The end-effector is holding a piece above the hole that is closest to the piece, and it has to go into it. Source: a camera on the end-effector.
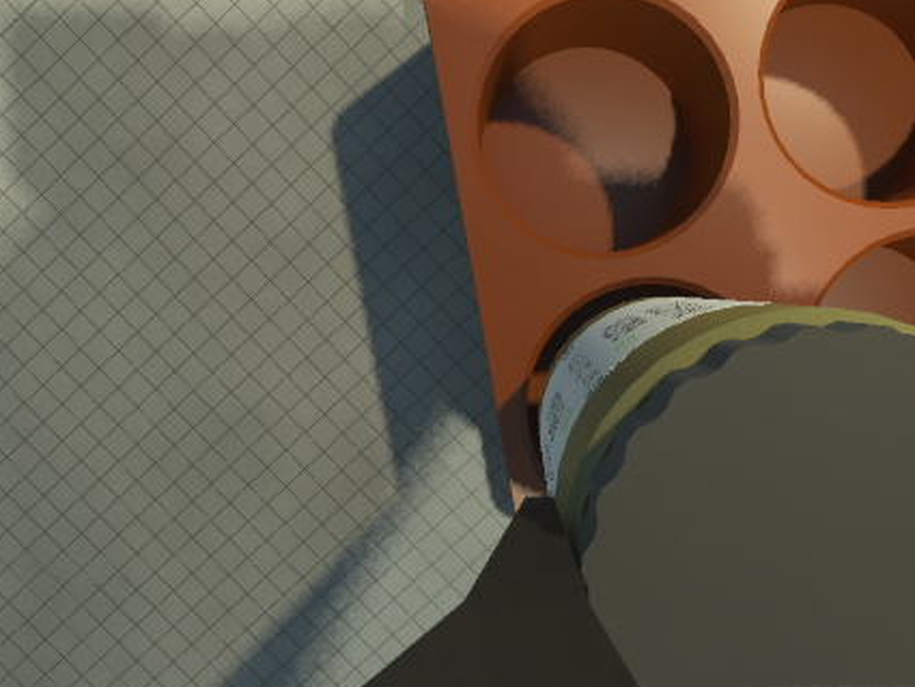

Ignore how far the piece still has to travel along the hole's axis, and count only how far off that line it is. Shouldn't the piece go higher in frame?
Yes
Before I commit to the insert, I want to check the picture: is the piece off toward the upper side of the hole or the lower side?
It's off toward the lower side in the picture.
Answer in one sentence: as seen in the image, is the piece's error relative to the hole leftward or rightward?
Its error is rightward.
